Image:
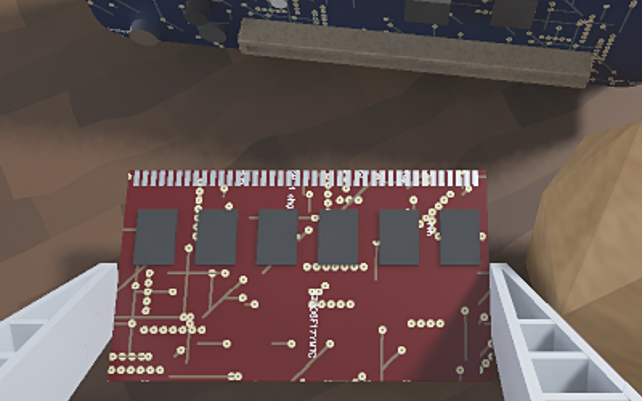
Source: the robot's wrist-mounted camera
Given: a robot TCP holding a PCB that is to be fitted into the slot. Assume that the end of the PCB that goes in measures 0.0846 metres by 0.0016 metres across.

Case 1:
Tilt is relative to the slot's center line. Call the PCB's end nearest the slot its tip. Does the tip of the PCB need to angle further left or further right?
Further right
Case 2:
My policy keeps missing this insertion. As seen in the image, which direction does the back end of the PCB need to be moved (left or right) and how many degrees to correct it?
Left, 7 degrees
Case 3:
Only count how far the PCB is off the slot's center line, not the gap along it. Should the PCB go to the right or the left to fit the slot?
It should go to the right.
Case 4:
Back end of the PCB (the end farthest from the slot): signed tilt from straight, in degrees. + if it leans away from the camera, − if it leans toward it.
6°
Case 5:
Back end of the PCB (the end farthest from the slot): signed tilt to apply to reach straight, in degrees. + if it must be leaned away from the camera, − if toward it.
-6°
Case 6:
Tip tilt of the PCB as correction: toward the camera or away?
As correction, the tip should be tilted 6° away from the camera.
